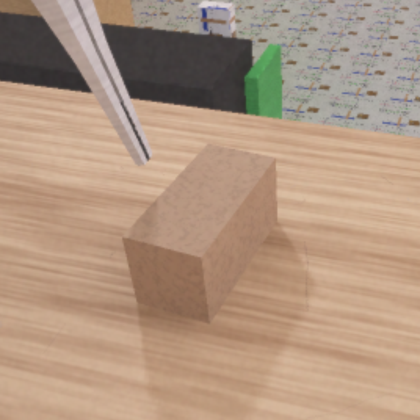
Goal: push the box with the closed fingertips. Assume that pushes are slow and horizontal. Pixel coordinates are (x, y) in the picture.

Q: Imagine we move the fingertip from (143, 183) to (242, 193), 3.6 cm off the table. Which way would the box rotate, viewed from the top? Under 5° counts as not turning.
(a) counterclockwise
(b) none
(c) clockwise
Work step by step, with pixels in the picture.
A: In the picture, it goes mostly right.
The center of mass is at (208, 227). Projected to the push's height, it's at (206, 203).
The push's line passes above the center of mass.
Pushing right, above the center of mass, turns it clockwise.
Answer: c
